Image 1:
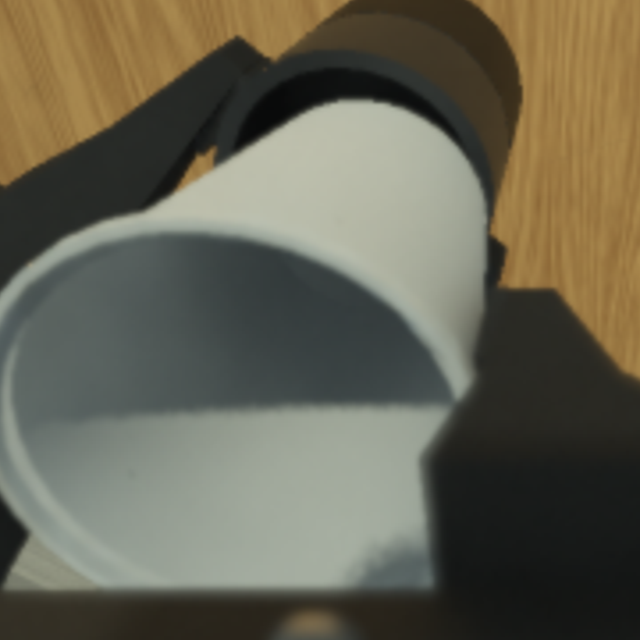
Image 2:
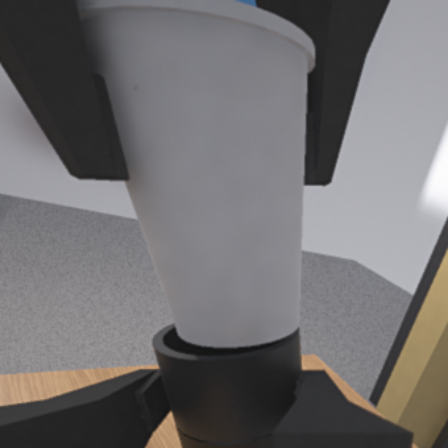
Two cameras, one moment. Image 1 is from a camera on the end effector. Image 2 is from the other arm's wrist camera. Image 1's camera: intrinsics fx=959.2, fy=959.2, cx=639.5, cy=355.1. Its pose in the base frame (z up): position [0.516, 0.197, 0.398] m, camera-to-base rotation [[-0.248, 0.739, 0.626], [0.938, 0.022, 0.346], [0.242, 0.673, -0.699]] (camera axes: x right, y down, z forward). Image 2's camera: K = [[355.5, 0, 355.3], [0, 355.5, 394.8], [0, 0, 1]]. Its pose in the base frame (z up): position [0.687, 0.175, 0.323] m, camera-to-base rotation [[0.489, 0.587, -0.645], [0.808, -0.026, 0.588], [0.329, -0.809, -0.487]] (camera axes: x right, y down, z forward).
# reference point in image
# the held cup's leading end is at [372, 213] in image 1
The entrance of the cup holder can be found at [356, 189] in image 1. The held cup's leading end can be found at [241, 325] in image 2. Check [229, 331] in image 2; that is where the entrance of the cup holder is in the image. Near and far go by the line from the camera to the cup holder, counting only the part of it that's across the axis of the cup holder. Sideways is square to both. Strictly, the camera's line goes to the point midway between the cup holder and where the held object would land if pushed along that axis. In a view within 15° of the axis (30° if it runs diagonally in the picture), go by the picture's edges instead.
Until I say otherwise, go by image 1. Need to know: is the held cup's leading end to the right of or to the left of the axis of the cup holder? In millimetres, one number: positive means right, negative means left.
+4

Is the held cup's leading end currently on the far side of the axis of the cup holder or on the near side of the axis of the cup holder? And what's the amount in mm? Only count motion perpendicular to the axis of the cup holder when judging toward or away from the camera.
1 mm to the far side

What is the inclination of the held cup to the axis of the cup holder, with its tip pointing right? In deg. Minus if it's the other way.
0.0

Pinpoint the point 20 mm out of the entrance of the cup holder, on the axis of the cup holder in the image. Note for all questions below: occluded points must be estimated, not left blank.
[320, 246]

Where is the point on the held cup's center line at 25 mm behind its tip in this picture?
[328, 292]

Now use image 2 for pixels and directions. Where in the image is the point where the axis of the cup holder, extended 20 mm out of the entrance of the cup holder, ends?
[217, 256]

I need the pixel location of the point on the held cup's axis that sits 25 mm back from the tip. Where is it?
[226, 226]

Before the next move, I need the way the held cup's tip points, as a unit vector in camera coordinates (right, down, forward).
[-0.02, 0.87, 0.50]

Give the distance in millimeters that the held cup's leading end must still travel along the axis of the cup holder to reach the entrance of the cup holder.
2 mm

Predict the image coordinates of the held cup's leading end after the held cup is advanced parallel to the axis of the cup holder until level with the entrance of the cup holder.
[242, 332]

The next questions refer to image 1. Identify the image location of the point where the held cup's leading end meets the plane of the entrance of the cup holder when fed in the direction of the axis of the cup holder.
[375, 208]
